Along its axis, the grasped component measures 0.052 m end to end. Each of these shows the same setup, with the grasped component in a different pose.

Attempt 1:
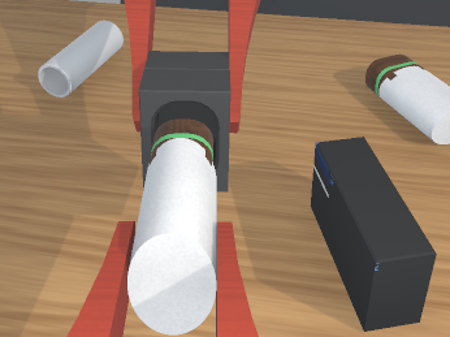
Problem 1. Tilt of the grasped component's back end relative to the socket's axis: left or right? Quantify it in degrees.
0.0°
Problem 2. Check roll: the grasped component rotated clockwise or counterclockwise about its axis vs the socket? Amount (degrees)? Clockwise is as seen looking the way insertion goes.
0.0°
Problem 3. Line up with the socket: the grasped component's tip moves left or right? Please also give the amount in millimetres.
0.0 mm
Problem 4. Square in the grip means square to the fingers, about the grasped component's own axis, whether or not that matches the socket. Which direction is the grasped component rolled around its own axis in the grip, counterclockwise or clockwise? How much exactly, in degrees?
0.0°
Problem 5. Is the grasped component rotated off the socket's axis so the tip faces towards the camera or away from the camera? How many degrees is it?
0.0°
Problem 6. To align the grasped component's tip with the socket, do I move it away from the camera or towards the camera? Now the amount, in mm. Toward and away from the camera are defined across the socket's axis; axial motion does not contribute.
0.0 mm
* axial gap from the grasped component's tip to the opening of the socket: 6.5 mm

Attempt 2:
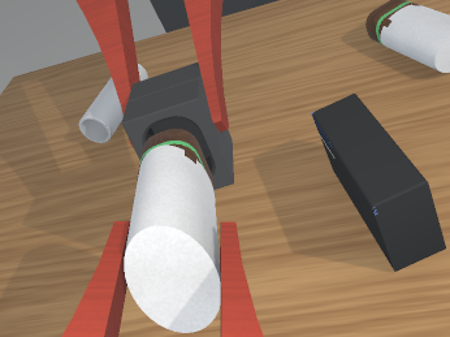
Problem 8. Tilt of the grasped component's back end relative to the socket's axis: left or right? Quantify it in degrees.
right, 1.6°
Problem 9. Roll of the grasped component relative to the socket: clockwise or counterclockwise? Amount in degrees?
counterclockwise, 0.2°
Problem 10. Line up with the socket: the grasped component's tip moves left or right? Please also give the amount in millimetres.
left, 0.1 mm
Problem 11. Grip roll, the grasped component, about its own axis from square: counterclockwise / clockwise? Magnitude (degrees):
counterclockwise, 21.2°
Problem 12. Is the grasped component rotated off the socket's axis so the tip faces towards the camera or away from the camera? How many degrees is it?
away, 5.8°
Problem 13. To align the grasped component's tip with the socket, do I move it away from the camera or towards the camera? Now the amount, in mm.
away, 9.8 mm
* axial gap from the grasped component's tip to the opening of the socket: 22.5 mm

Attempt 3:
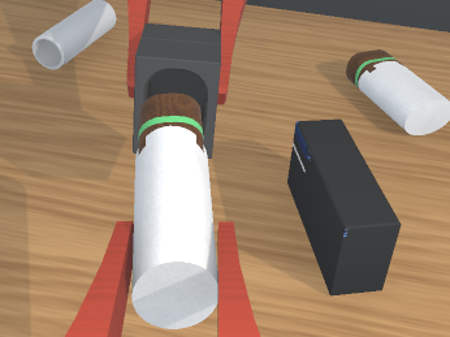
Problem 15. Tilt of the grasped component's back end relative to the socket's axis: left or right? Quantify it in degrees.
right, 6.9°
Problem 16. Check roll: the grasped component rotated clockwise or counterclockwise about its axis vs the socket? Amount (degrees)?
counterclockwise, 4.1°
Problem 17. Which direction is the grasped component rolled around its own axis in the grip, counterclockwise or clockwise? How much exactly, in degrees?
clockwise, 0.7°
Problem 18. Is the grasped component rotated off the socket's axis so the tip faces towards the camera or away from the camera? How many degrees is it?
towards, 15.8°
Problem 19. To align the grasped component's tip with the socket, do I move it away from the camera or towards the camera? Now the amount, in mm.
away, 7.4 mm
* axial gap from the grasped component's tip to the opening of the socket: 23.3 mm

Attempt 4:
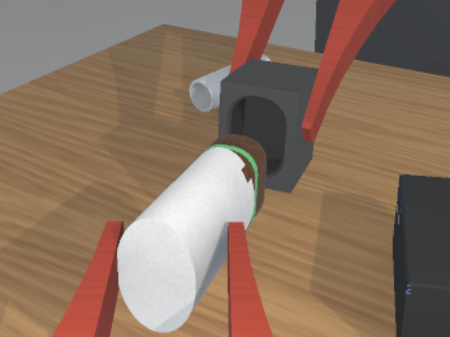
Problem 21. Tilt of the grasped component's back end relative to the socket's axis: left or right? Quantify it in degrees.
right, 0.6°
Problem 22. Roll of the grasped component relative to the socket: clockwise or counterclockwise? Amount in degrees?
0.0°
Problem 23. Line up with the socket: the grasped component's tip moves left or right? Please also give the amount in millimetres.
left, 3.6 mm
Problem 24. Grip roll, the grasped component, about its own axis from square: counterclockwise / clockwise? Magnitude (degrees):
clockwise, 1.2°
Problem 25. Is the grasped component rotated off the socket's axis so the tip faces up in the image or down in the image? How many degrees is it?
up, 0.4°
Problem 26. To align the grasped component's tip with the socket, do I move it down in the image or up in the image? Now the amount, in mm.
up, 0.8 mm
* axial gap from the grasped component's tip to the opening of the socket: 24.5 mm

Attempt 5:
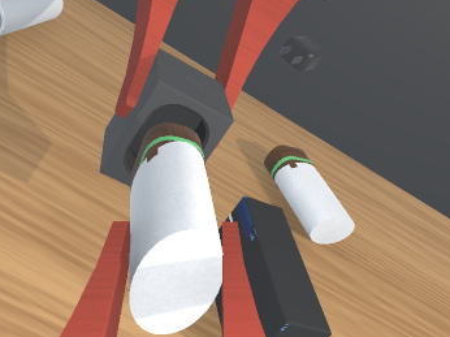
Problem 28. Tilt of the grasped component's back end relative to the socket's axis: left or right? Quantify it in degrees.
right, 0.9°
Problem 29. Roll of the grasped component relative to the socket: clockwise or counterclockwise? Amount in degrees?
counterclockwise, 12.2°
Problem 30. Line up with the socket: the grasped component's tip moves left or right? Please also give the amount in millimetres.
right, 0.6 mm
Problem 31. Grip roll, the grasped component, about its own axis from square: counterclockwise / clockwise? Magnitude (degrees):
clockwise, 19.7°
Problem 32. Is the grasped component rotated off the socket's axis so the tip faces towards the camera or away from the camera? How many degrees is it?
towards, 0.7°
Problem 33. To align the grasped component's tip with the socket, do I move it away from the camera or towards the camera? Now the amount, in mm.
away, 0.2 mm
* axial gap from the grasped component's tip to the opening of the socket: 8.2 mm
